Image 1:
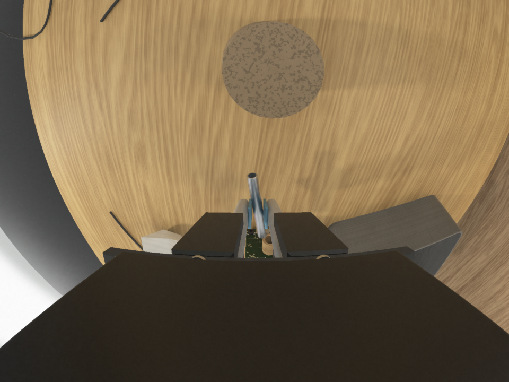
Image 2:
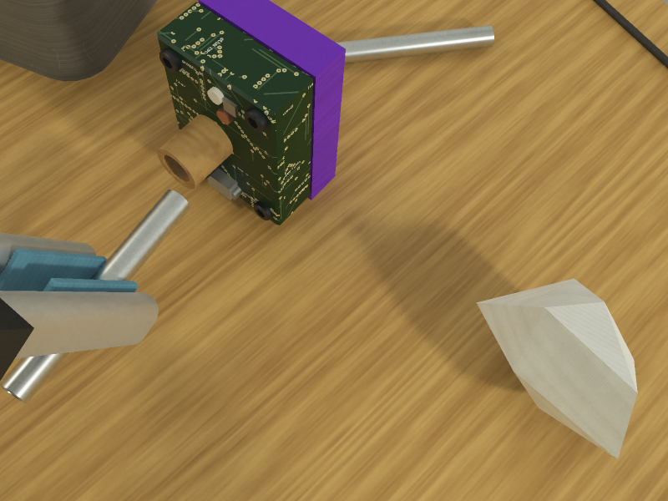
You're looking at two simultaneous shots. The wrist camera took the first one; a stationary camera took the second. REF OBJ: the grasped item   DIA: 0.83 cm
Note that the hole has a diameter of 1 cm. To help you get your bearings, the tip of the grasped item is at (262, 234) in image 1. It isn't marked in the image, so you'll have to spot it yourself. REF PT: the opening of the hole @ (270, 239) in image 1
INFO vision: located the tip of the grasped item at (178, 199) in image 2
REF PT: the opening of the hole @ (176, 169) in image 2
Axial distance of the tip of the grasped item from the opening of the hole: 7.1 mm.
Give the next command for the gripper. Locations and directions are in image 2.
Swing the grasped item's tail end 6° up in the image and 4° farther from the camera, pivoting on its tip. Shift the grasped item 6.8 mm up in the image and 4.2 mm farther from the camera. Then push it straight in.
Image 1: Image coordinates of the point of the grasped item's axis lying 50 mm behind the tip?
(255, 193)
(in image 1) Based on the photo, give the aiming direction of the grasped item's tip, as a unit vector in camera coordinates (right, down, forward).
[0.13, 0.78, 0.61]
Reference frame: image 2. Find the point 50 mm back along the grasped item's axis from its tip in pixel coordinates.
(58, 340)
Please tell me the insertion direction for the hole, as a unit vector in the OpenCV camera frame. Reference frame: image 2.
[0.62, -0.68, 0.39]
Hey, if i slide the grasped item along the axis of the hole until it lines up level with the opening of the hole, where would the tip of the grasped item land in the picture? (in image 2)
(195, 183)
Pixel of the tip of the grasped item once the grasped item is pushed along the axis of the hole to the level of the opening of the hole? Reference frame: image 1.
(262, 239)
